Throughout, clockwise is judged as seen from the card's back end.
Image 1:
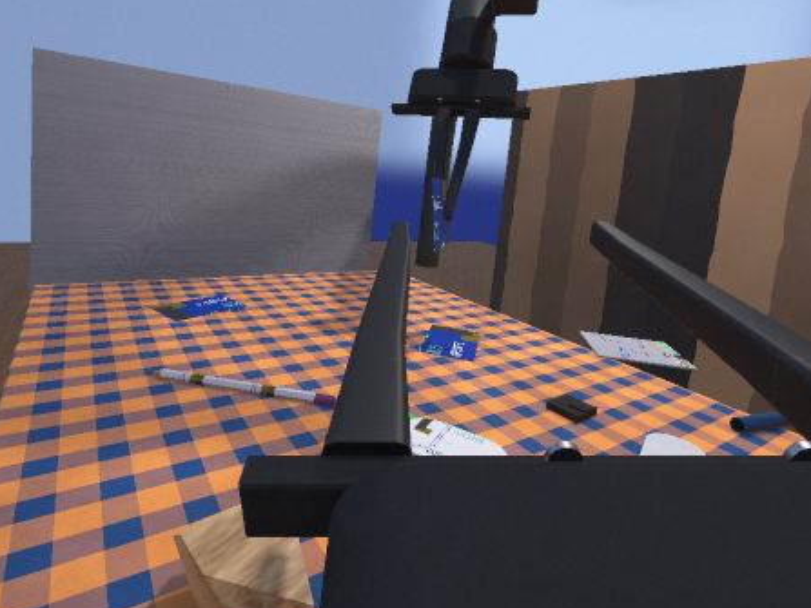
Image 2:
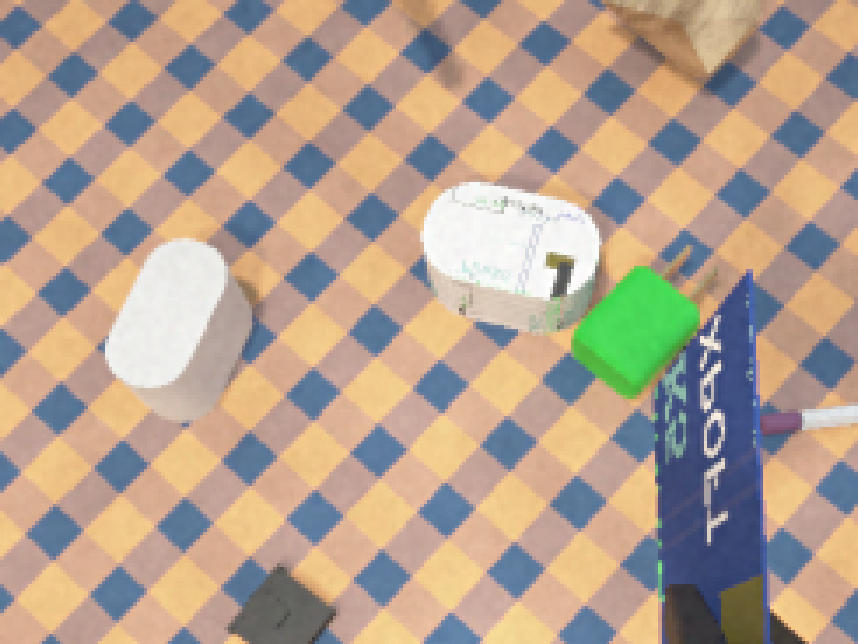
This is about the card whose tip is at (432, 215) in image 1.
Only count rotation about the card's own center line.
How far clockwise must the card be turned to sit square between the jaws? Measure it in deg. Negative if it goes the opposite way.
-7.1

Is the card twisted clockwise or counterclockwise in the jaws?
Clockwise
